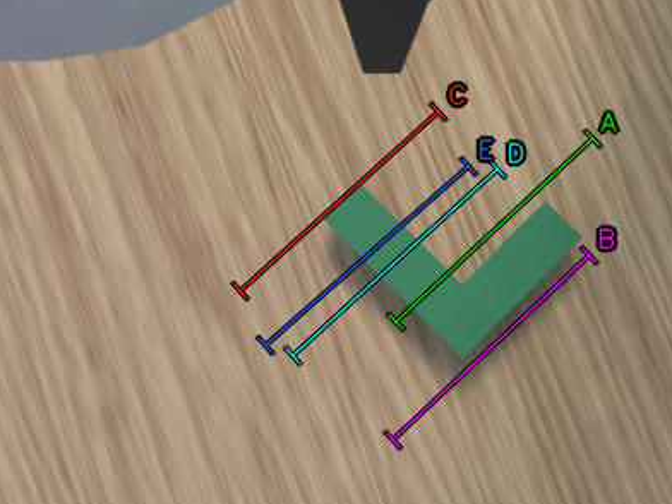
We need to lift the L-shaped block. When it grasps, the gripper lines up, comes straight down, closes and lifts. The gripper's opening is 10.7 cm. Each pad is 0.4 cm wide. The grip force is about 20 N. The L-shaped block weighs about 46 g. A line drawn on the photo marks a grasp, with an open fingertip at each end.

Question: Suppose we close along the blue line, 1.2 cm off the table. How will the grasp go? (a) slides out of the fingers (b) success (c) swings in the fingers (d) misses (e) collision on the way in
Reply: b
